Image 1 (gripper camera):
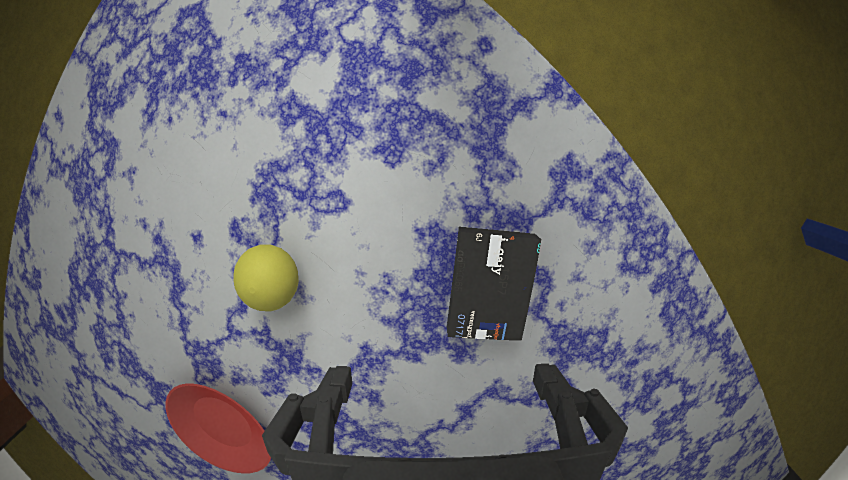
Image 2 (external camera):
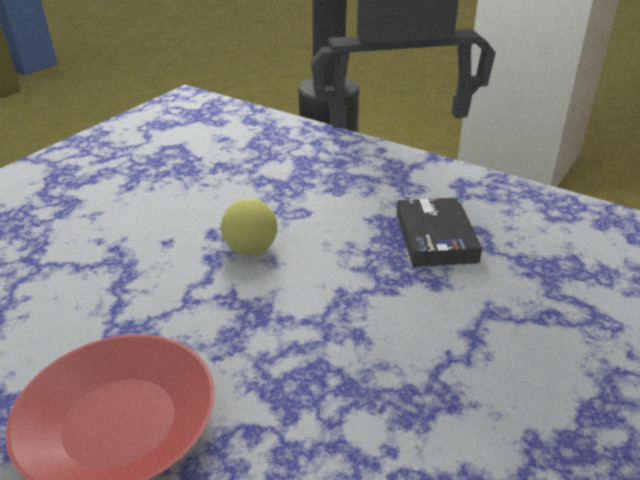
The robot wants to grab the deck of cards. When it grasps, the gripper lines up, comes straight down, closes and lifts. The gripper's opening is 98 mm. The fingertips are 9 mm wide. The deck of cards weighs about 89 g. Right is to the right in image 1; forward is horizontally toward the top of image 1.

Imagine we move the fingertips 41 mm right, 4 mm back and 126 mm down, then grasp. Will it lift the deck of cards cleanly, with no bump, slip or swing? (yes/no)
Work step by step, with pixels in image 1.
Open fingertips: (427, 292) and (540, 290)
Their height above the table: 7 mm
Way in: clear.
The fingers overlap it by 11 mm from their tips.
Width at the pads: 66 mm
Once gripped, the pads press on it about 5° from head-on.
Weight: about 89 g
Center of mass: (491, 286), 6 mm horizontally from the middle of where it's gripped
The pads can hold that.
Answer: yes
